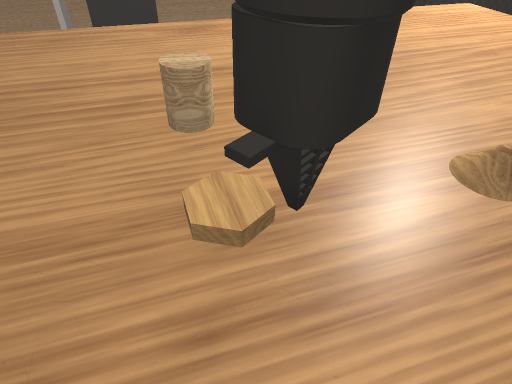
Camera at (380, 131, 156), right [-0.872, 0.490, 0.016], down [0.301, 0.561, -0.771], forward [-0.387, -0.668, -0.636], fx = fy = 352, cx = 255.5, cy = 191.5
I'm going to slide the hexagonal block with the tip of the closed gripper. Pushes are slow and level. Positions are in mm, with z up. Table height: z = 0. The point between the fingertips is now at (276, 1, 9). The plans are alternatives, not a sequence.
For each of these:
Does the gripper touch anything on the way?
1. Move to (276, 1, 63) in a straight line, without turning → No.
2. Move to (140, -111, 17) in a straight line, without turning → No.
